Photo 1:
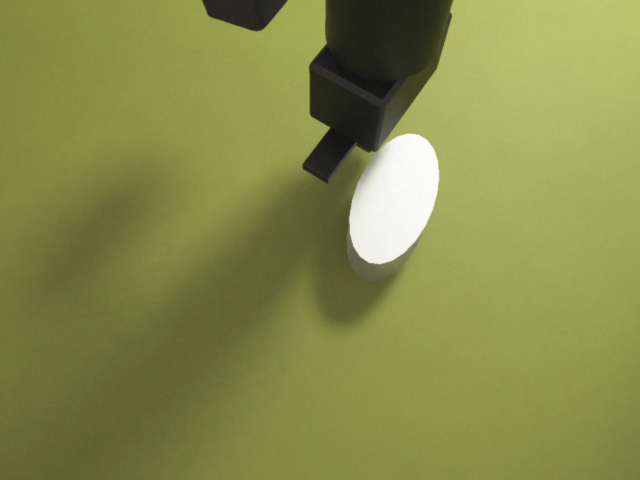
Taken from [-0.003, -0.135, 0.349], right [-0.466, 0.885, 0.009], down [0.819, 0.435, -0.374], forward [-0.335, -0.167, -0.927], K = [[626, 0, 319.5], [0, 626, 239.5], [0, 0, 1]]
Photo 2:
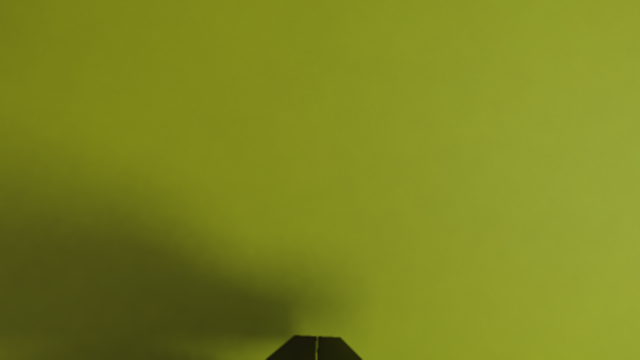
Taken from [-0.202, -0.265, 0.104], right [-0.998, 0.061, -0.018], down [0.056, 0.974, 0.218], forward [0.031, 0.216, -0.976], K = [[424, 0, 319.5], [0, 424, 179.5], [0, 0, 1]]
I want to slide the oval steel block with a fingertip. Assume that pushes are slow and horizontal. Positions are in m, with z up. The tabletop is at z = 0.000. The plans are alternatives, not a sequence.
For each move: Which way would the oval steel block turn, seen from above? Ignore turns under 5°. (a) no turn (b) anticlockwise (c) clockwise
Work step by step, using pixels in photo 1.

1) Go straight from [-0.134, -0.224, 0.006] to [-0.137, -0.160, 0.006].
Center of mass: [391, 207]
Path: [286, 209] to [384, 251]
Looking along the push, its line passes 0.024 m right of the center of mass.
Pushing on the right turns it counterclockwise.
Answer: b

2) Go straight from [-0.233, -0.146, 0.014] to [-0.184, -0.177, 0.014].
Center of mass: [391, 207]
Path: [473, 130] to [394, 171]
Looking along the push, its line passes 0.020 m right of the center of mass.
Pushing on the right turns it counterclockwise.
Answer: b

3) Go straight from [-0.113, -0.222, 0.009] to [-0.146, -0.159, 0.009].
Center of mass: [391, 207]
Path: [271, 238] to [393, 238]
Looking along the push, its line passes 0.017 m right of the center of mass.
Pushing on the right turns it counterclockwise.
Answer: b

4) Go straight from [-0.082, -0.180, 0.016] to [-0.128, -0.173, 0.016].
Center of mass: [391, 207]
Path: [309, 313] to [358, 248]
Looking along the push, its line passes 0.001 m left of the center of mass.
That leaves almost no lever to turn it.
Answer: a

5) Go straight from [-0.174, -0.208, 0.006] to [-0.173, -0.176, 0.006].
Center of mass: [391, 207]
Path: [340, 168] to [385, 191]
Looking along the push, its line passes 0.012 m left of the center of mass.
Pushing on the left turns it clockwise.
Answer: c
